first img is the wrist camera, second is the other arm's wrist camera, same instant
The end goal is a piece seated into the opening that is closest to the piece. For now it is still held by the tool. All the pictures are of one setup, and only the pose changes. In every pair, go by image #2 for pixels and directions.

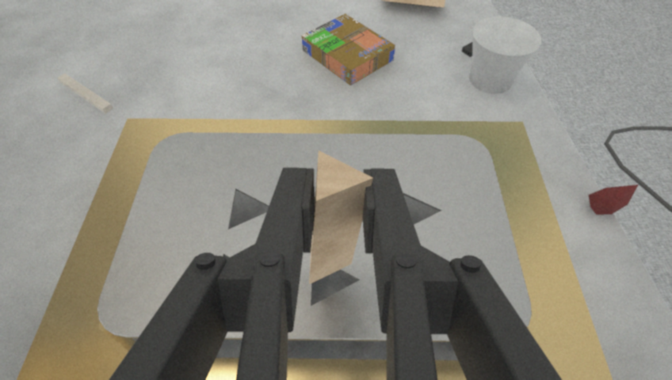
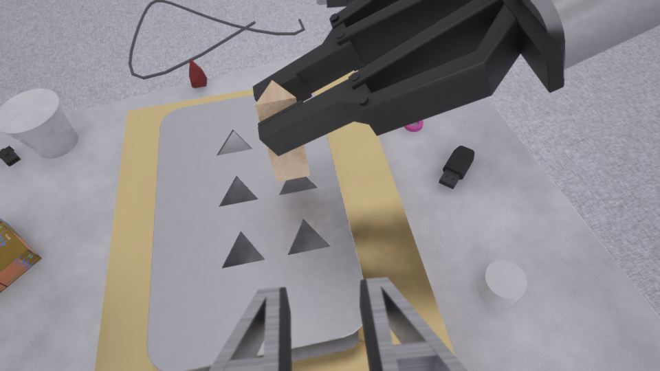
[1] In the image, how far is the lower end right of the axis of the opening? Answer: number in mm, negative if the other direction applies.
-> -1.3
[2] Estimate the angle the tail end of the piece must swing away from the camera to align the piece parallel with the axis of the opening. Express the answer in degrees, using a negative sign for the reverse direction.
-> -5
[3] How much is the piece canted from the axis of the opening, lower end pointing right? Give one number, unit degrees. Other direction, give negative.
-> 0
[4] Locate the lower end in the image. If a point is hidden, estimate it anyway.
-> (292, 171)
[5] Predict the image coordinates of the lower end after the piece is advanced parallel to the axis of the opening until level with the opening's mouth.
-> (295, 184)

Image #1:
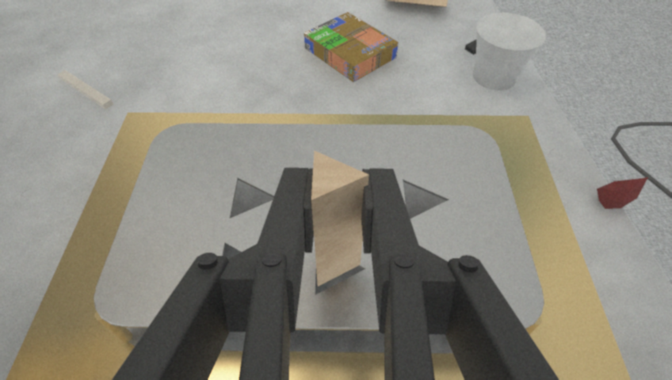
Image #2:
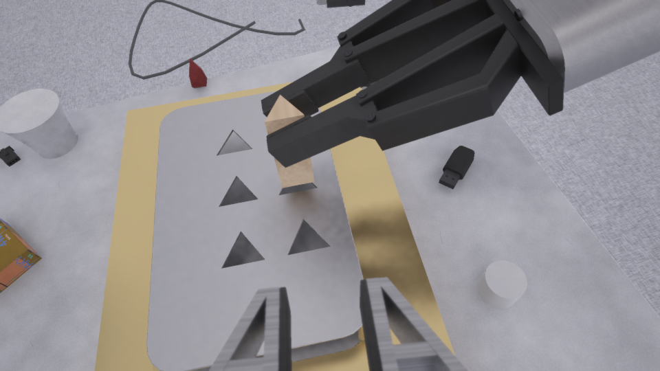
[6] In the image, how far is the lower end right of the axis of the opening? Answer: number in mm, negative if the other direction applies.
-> 0.8
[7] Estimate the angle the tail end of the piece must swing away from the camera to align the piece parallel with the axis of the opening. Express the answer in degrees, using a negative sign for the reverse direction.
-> 0
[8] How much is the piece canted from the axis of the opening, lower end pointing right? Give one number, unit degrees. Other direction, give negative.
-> 0
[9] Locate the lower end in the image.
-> (297, 177)
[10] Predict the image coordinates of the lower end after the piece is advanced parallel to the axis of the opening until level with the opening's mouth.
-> (297, 182)
